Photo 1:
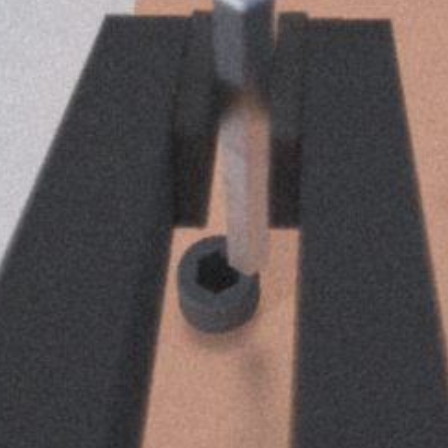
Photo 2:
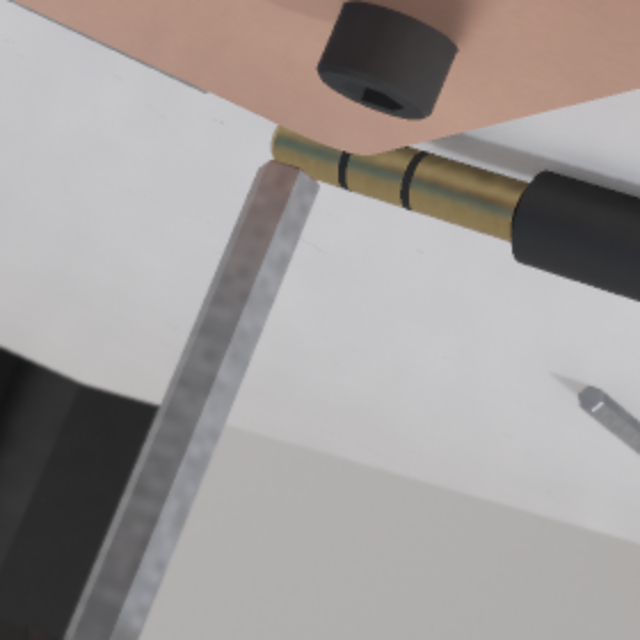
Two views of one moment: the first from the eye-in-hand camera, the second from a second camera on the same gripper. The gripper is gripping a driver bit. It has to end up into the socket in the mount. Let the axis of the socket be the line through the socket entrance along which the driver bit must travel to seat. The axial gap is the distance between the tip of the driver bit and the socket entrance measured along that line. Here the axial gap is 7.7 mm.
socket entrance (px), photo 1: (217,271)
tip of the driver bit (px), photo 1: (249,253)
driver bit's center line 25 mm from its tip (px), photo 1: (247,164)
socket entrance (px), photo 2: (371,96)
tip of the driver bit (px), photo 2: (290,173)
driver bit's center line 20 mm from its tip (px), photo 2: (180,442)
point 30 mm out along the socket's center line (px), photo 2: (202,498)
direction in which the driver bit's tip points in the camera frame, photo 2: [0.39, -0.86, 0.32]
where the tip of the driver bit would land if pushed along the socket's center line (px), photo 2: (333,72)
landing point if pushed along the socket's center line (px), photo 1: (251,288)
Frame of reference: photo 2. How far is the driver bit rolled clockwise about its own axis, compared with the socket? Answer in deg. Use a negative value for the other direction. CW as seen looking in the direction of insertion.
0
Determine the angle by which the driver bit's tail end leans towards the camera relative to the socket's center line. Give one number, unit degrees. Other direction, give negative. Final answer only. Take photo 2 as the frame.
10
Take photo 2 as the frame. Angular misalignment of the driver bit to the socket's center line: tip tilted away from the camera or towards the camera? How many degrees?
10° away
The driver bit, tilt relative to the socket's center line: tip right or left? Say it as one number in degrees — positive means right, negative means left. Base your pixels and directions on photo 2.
-1
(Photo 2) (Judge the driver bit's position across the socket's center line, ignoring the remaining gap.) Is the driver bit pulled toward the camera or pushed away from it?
pulled
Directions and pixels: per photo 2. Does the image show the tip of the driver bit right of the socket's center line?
no
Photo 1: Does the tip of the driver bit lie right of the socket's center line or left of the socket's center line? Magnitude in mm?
3.3 mm right
